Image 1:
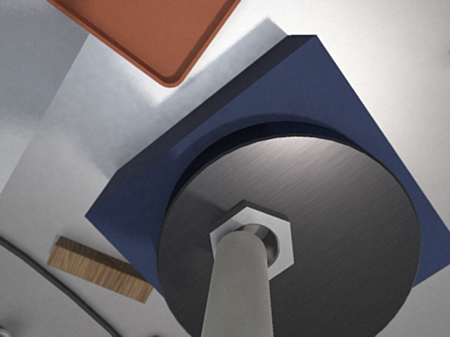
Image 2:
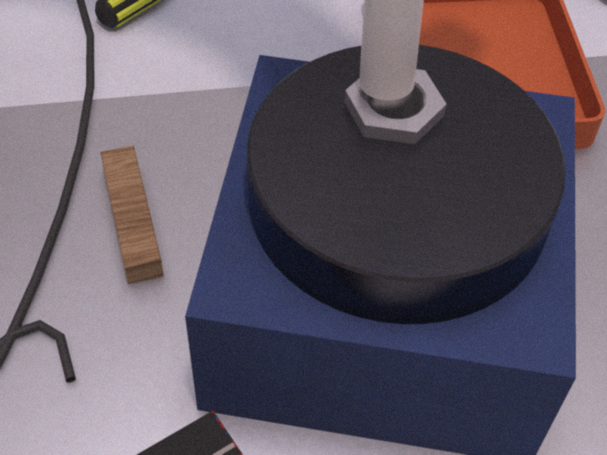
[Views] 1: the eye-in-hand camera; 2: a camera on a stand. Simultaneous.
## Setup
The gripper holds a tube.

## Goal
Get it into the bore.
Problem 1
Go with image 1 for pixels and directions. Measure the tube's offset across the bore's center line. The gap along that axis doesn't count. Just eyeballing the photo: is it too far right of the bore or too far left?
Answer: It's too far left.

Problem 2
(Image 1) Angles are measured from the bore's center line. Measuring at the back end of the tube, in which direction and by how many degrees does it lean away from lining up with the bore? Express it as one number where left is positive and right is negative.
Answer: +4°

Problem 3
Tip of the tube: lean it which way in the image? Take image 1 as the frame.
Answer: Left

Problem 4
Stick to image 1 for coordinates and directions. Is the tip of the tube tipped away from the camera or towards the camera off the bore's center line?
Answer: Away

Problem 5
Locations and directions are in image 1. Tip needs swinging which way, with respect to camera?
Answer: Toward the camera.
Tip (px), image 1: (241, 254)
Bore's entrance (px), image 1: (252, 248)
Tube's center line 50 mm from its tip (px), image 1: (237, 322)
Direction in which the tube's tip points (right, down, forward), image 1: [0.06, -0.26, 0.96]
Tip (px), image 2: (386, 82)
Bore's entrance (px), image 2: (395, 97)
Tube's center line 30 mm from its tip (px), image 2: (392, 21)
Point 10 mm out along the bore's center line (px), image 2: (398, 79)
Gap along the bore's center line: 4.3 mm
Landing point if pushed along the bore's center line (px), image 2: (385, 90)
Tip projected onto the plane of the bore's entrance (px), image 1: (240, 249)
